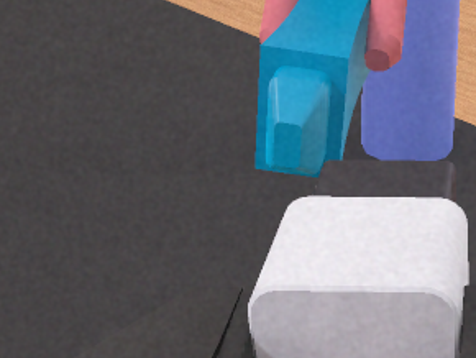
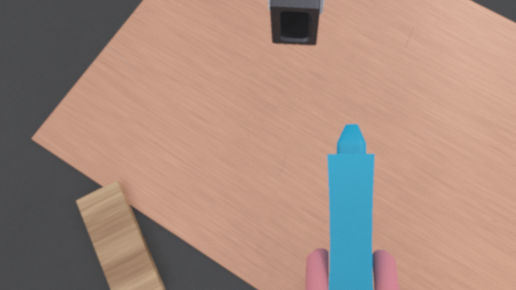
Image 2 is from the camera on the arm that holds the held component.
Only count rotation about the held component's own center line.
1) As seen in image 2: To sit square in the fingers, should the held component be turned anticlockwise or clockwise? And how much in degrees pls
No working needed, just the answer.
clockwise, 6°

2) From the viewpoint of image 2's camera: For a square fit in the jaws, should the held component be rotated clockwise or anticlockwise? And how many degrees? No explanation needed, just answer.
clockwise, 6°

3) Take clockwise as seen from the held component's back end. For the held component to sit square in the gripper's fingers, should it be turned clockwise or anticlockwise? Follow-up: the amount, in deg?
clockwise, 6°

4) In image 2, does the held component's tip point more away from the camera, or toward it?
away

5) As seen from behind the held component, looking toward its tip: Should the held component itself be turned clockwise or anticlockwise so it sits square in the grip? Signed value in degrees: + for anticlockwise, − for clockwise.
-6
